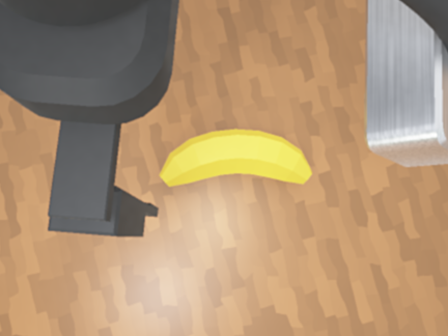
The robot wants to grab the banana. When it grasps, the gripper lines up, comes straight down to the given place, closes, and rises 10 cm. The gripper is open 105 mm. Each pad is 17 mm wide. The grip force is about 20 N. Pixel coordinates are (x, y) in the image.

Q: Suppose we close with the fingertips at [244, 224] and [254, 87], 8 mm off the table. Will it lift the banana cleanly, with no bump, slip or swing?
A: Yes
